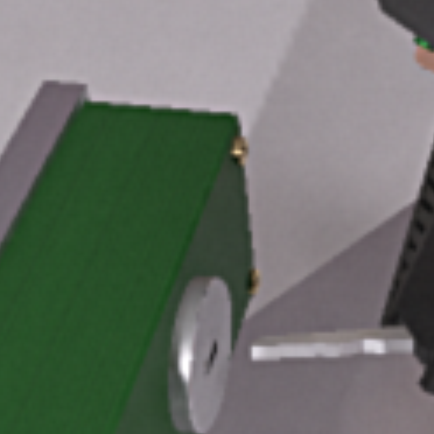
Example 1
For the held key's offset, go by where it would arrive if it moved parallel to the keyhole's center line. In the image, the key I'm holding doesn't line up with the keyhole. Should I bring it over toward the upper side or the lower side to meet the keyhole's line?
lower
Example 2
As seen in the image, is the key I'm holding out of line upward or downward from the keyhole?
upward
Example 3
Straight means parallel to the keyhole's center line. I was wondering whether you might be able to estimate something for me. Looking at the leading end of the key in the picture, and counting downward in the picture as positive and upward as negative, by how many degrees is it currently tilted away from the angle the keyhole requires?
+10.4°
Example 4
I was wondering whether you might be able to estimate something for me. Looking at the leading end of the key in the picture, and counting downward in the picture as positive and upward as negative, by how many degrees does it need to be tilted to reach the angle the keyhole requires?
-10.4°
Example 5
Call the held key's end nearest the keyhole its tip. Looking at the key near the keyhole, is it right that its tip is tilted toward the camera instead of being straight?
Yes
